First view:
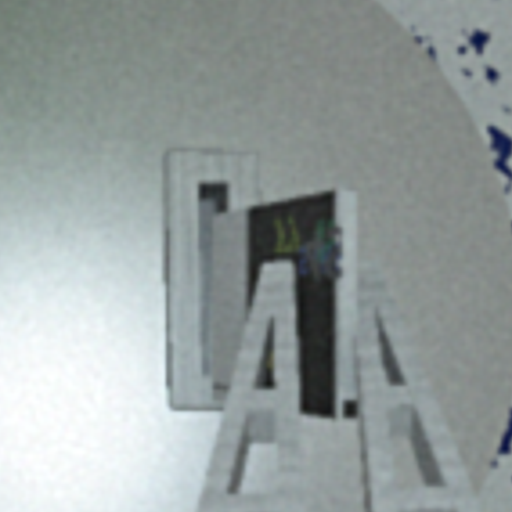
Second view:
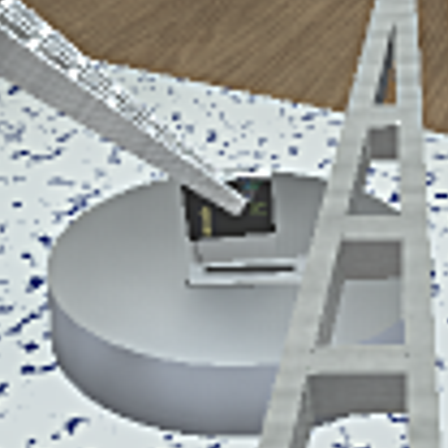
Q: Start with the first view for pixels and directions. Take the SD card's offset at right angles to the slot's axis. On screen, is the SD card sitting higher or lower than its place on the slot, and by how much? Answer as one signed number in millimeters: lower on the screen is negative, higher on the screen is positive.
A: -4 mm
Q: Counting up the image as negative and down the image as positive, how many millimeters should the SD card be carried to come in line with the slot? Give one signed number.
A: -4 mm
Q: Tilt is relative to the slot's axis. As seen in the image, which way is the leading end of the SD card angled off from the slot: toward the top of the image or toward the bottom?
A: top
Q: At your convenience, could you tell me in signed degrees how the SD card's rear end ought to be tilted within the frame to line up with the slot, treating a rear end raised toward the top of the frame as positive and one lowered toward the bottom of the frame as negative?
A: +4°
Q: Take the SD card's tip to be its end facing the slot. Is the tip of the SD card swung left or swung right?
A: It's swung left.
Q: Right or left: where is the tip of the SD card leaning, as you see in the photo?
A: left
